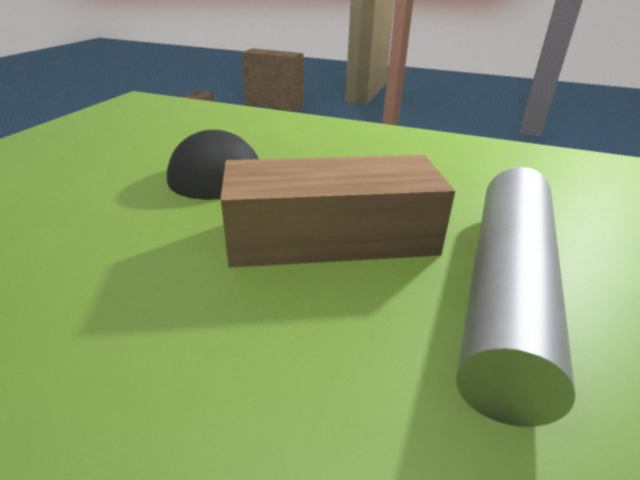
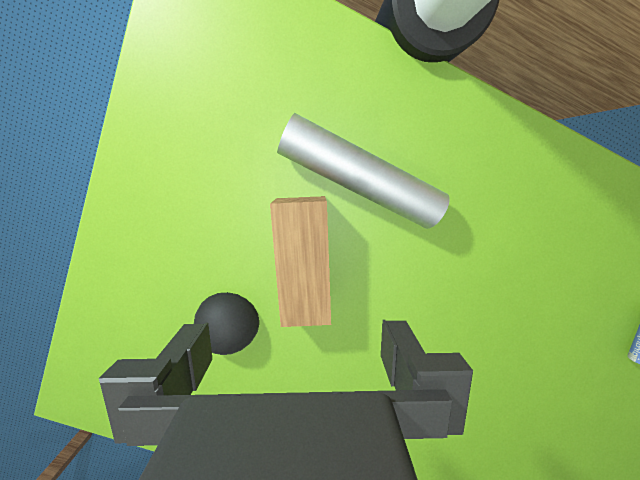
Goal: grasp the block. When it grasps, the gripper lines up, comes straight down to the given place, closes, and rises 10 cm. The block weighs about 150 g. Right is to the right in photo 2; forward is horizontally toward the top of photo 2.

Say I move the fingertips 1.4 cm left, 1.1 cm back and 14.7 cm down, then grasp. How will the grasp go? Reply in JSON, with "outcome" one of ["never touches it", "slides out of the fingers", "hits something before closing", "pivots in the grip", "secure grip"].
{"outcome": "secure grip"}

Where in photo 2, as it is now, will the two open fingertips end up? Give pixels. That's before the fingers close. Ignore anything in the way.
[249, 263] and [334, 262]

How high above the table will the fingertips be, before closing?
1.8 cm
